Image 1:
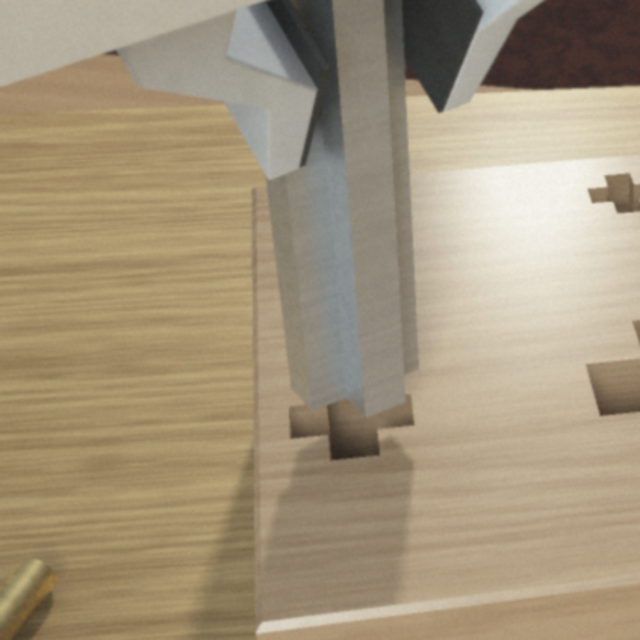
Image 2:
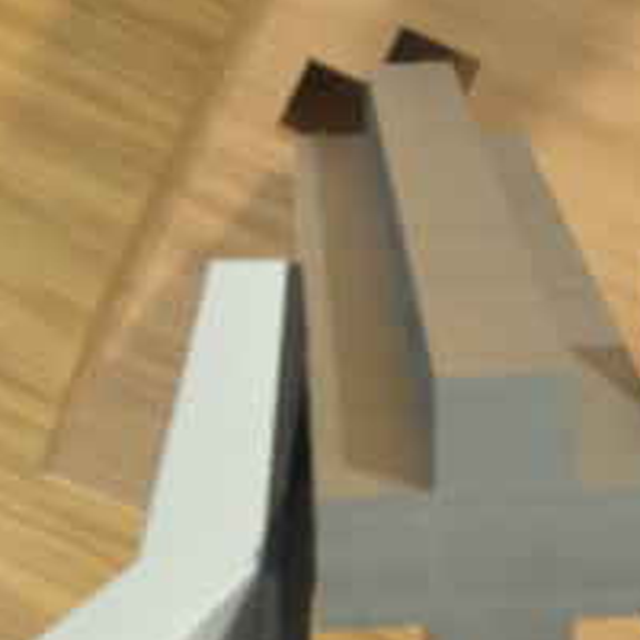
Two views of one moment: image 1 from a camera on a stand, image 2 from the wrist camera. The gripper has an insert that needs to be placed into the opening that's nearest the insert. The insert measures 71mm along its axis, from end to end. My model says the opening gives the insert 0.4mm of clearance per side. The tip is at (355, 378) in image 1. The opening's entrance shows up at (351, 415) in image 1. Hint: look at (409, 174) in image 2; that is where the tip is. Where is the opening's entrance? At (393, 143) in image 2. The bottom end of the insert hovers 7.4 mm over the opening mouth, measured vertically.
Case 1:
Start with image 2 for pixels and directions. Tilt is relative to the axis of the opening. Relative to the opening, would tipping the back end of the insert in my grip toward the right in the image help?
No

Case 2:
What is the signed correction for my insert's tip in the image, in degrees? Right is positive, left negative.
3°

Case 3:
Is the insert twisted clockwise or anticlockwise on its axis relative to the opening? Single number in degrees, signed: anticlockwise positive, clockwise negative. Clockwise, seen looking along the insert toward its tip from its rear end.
26

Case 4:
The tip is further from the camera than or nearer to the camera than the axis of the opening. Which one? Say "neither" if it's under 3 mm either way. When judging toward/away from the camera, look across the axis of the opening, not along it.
neither

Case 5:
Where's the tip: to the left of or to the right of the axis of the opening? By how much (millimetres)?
1.2 mm right

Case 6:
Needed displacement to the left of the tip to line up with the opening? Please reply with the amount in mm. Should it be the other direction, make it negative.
1.2

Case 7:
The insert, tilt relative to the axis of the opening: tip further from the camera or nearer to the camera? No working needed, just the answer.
Further

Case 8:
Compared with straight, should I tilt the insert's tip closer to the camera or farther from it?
Closer to the camera.

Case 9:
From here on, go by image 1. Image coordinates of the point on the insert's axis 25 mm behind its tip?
(343, 235)

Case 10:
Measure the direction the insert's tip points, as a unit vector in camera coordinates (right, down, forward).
[-0.04, 0.78, 0.62]

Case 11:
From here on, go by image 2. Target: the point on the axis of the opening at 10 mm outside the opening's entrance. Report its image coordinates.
(394, 179)

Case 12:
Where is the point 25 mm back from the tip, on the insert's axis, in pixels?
(433, 268)

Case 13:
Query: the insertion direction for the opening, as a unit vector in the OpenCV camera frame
[-0.04, -0.17, 0.98]

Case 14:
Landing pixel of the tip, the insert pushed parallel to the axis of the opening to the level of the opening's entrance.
(408, 148)

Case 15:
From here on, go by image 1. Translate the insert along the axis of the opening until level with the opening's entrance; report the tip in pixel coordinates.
(360, 414)
